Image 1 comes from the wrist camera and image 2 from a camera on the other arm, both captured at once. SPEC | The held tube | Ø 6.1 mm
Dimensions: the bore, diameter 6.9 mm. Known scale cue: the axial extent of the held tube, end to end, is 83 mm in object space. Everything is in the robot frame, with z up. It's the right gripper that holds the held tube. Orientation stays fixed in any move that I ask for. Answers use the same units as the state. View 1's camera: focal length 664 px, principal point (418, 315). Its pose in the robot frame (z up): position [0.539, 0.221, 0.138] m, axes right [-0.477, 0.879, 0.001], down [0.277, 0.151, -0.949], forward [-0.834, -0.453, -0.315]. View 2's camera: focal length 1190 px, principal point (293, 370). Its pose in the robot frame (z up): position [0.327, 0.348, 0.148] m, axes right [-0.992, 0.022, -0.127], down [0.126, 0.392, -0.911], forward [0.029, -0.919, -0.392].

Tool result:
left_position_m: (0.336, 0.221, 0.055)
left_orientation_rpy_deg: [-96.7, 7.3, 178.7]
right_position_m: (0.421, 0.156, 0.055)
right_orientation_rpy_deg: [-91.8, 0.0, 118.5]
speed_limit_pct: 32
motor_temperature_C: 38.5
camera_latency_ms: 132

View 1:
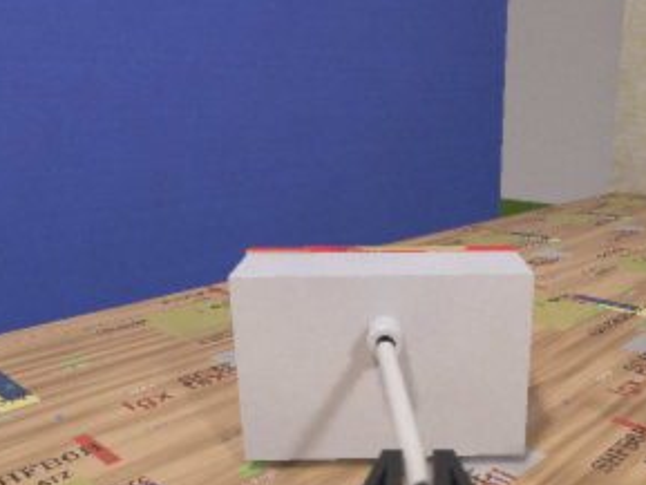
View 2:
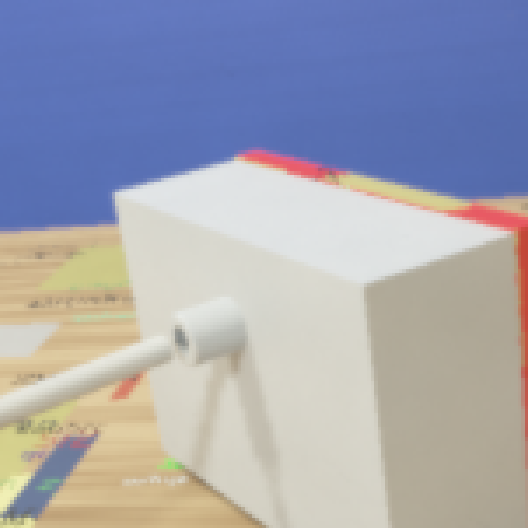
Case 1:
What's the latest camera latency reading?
132 ms
